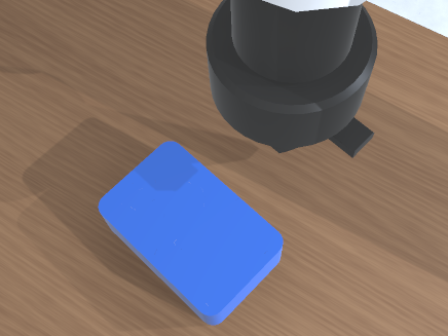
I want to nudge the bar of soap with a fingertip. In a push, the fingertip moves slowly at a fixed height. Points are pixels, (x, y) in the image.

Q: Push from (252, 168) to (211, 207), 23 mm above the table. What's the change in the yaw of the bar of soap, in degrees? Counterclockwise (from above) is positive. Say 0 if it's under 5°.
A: 0
